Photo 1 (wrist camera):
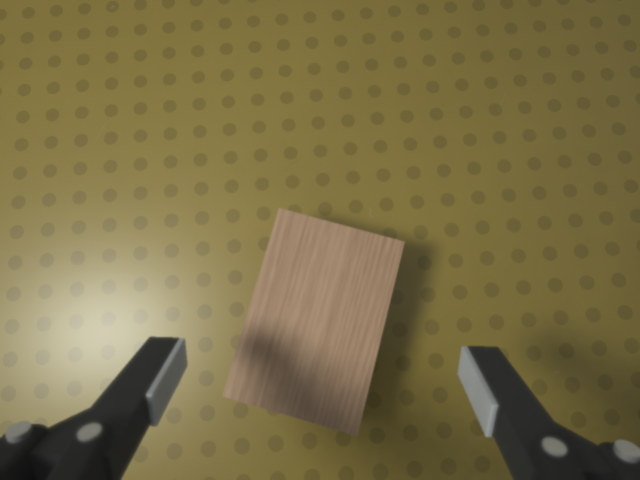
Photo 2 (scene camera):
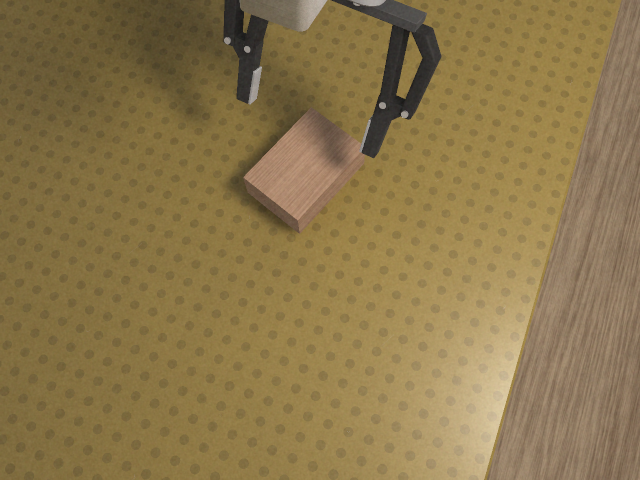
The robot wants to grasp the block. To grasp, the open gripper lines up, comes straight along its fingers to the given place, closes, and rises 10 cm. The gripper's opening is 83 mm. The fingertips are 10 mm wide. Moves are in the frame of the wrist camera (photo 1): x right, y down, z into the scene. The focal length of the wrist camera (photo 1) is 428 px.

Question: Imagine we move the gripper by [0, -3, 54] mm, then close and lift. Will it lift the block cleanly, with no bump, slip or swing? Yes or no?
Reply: Yes

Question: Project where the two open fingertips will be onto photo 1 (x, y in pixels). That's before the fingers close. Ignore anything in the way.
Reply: [225, 313] and [417, 318]

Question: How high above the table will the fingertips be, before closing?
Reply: 7 mm
